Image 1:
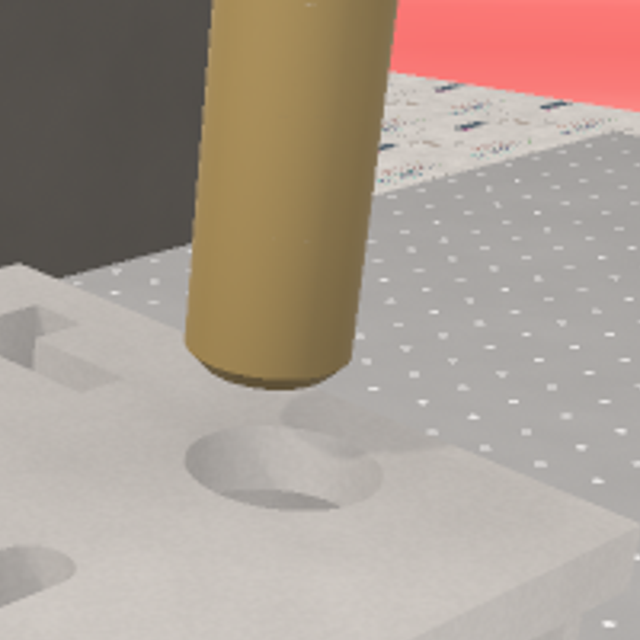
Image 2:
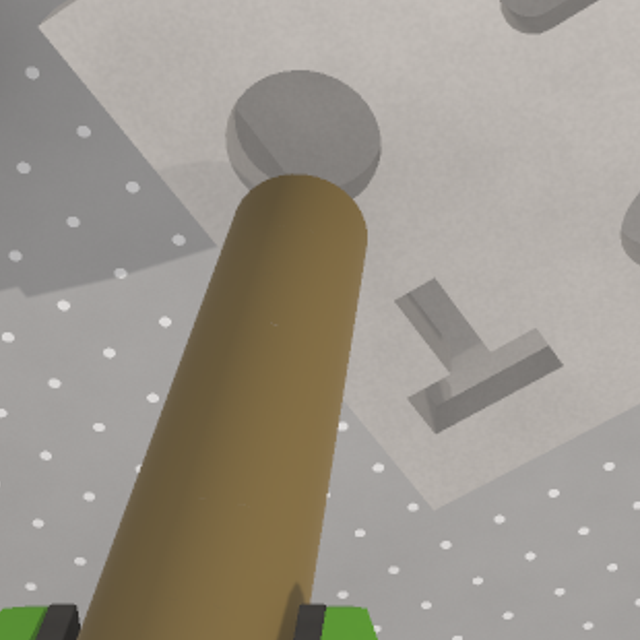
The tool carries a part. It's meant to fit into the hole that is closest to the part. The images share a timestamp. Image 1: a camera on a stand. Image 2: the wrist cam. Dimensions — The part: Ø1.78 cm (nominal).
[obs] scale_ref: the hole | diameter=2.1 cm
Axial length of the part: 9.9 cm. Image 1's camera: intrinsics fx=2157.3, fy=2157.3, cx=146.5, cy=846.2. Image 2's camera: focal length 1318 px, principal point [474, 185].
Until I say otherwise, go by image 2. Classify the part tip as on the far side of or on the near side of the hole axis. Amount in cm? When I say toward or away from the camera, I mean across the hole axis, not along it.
0.86 cm to the far side
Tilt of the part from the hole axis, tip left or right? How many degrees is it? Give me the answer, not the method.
0 degrees
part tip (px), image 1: [266, 364]
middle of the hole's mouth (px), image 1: [283, 467]
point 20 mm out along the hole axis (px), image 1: [305, 281]
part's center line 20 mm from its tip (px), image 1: [286, 176]
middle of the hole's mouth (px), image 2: [303, 143]
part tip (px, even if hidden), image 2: [301, 228]
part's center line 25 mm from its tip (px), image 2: [275, 327]
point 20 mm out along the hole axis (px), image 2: [284, 208]
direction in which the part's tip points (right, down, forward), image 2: [0.00, -0.42, 0.91]
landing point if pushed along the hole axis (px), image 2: [308, 203]
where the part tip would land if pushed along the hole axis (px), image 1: [259, 431]
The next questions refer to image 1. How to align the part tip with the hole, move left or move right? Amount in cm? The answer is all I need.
0.30 cm right
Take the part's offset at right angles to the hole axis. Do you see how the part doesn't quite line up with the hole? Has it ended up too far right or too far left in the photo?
It's ended up too far left.
